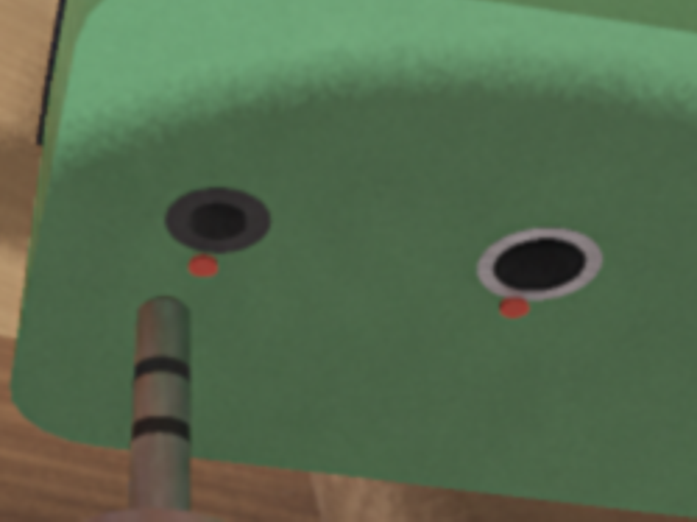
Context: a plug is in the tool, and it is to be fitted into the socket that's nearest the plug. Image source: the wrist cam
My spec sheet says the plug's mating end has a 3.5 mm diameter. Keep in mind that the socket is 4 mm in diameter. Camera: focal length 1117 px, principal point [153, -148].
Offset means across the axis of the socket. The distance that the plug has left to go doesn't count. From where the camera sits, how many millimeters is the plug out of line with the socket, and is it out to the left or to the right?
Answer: 3.5 mm, to the left

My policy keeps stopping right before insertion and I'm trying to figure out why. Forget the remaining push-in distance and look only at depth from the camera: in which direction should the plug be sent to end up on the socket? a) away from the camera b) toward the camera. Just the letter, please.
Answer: b

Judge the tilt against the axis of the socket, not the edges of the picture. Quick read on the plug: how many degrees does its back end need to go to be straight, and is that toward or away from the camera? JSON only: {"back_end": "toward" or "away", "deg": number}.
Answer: {"back_end": "toward", "deg": 2.4}
